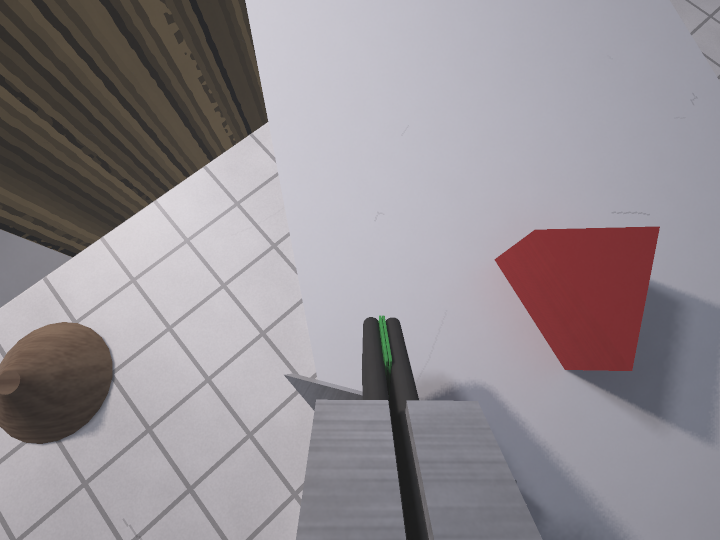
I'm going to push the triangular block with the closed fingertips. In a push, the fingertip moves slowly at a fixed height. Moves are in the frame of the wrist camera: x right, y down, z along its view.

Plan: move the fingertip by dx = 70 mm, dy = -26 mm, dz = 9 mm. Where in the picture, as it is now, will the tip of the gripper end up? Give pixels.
(571, 270)

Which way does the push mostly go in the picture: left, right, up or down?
right

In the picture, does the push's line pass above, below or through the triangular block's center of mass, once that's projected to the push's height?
Above it

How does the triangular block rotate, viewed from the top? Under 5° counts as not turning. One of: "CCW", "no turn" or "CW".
CW
